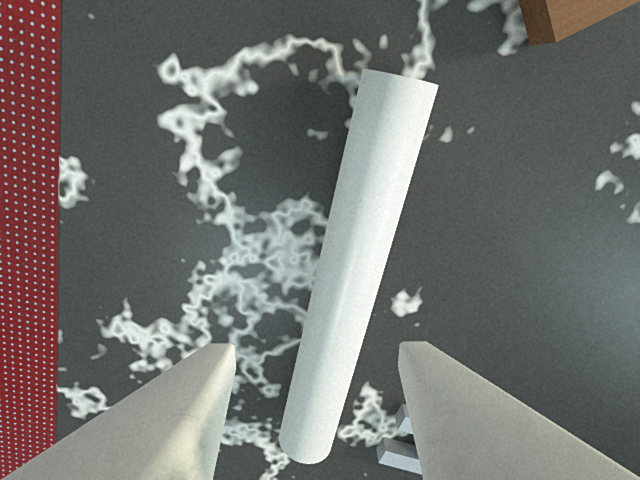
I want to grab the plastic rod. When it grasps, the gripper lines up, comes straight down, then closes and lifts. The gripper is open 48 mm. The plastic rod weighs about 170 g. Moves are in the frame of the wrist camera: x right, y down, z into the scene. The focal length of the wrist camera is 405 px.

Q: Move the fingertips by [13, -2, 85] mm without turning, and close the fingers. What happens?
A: It slips out of the fingers as they lift.

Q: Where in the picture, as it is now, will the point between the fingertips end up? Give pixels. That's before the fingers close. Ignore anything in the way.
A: [344, 304]
